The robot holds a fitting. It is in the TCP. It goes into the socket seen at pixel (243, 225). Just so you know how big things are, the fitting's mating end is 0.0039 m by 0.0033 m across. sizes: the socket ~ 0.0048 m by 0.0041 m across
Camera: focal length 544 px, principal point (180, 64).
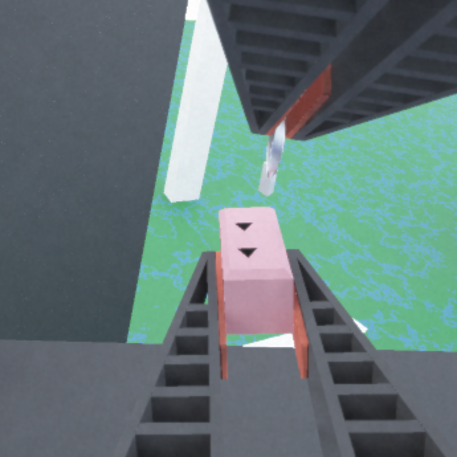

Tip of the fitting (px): (266, 193)
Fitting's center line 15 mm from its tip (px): (276, 138)
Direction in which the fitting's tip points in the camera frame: [-0.15, 0.97, 0.20]
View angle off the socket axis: 61°
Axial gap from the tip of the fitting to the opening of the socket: 0.010 m
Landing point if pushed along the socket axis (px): (266, 230)
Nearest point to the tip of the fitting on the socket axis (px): (242, 189)

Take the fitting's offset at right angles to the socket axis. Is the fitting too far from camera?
No

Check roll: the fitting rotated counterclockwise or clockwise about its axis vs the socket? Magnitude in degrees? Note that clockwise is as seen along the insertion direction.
Can't tell exactly from this view: somewhere between 23° clockwise and 18° counterclockwise. A closer look or another angle would help.
